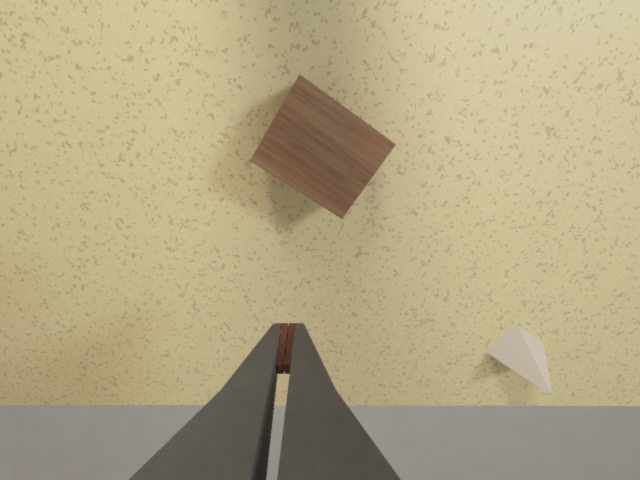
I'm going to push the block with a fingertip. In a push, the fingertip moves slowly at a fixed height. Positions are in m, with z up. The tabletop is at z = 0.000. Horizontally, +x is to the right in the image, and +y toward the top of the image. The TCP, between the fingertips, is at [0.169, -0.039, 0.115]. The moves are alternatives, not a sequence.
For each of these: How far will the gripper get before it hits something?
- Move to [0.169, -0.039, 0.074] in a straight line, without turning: All the way
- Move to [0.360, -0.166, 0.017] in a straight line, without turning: About 0.211 m
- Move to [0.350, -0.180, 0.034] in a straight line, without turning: All the way
